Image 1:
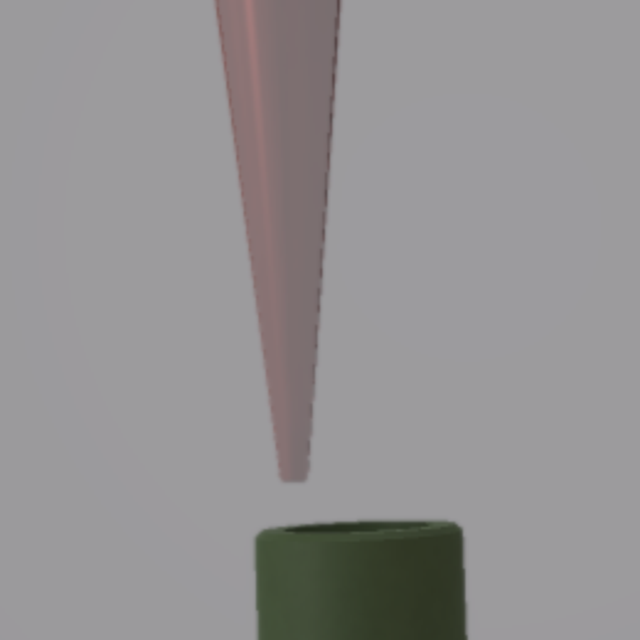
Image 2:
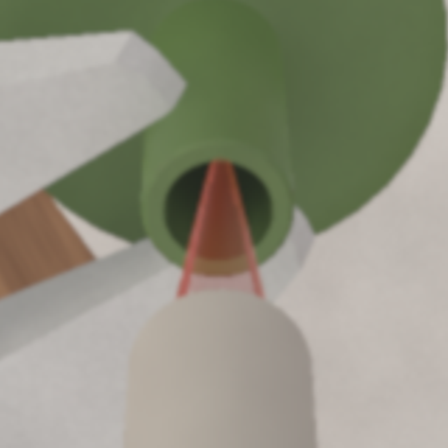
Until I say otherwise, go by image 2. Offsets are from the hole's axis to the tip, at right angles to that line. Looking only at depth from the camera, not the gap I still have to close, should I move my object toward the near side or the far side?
Toward the far side.
